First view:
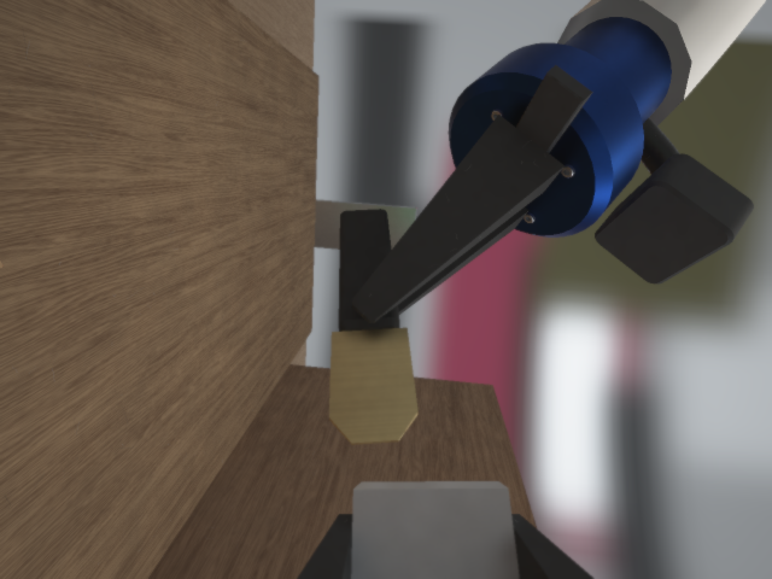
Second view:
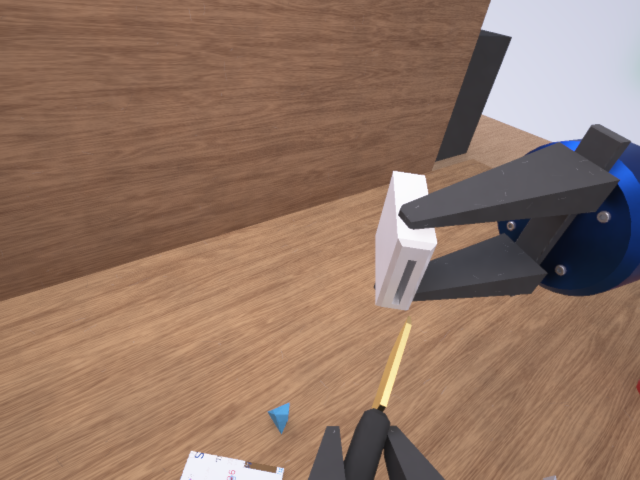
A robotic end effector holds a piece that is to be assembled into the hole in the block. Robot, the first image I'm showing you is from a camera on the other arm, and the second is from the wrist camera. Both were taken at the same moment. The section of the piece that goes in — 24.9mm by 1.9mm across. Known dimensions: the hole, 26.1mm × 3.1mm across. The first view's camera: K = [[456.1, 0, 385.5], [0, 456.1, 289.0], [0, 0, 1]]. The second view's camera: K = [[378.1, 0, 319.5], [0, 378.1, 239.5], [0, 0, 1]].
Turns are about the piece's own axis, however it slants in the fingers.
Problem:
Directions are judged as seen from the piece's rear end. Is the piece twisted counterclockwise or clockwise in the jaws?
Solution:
clockwise

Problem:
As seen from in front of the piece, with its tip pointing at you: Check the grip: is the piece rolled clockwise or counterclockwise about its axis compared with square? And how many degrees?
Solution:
counterclockwise, 8 degrees
